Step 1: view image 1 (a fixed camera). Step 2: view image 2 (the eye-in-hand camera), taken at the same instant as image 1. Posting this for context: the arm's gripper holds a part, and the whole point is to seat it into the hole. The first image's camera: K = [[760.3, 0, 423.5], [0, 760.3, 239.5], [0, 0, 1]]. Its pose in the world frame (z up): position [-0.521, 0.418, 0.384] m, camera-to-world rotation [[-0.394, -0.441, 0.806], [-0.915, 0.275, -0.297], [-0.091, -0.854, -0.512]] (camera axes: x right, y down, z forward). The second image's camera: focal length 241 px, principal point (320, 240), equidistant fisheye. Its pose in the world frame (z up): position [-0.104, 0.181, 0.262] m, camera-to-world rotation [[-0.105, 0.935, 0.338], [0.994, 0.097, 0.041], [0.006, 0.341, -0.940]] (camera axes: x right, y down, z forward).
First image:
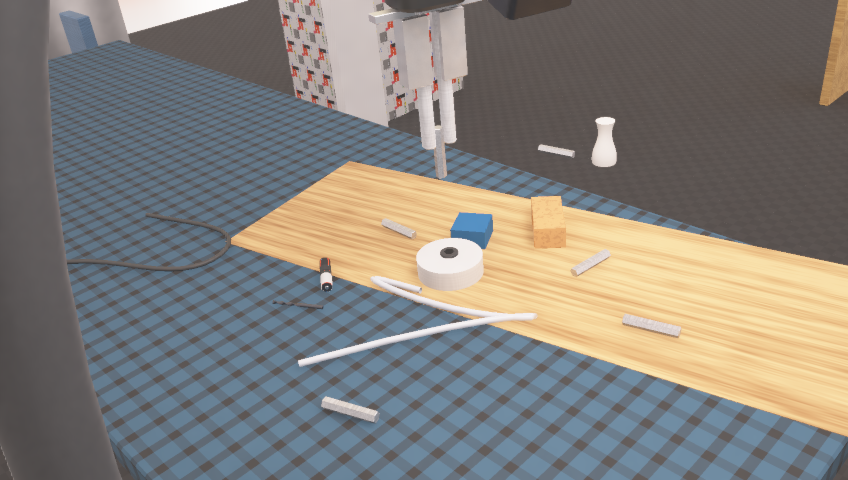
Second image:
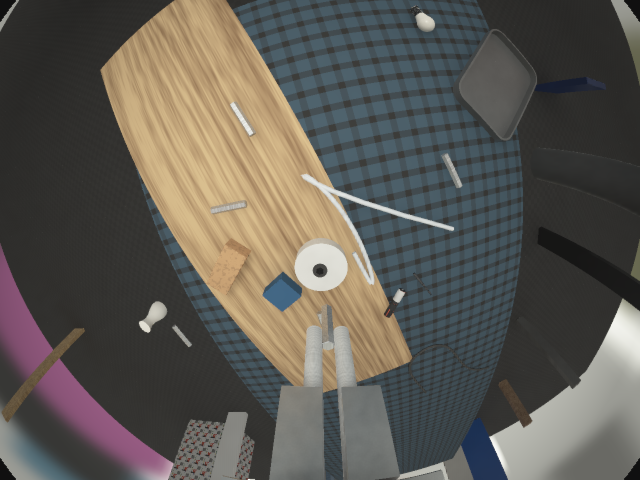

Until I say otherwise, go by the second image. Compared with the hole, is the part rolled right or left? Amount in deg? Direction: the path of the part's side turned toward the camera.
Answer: Unclear from this view: somewhere between 21° left and 12° right. I'd look again from closer, or from another side.
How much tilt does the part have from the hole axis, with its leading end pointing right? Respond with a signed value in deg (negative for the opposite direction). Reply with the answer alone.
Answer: 0
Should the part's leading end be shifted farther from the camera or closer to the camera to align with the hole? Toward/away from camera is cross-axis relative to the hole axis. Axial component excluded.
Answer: farther
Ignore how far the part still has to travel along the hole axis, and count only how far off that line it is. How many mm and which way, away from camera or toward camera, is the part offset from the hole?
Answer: 7 mm toward the camera.
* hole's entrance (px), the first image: (449, 251)
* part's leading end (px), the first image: (441, 176)
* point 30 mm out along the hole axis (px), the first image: (446, 222)
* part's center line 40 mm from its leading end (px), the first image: (437, 132)
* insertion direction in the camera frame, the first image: [0.09, 0.85, 0.51]
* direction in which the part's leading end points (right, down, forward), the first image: [0.09, 0.85, 0.51]
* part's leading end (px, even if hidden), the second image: (326, 308)
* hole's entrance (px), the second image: (320, 271)
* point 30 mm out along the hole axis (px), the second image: (320, 284)
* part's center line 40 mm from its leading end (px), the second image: (327, 342)
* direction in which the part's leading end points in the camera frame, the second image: [0.00, -0.34, 0.94]
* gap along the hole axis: 80 mm
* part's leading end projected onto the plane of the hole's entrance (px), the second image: (324, 265)
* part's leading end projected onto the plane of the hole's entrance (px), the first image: (448, 256)
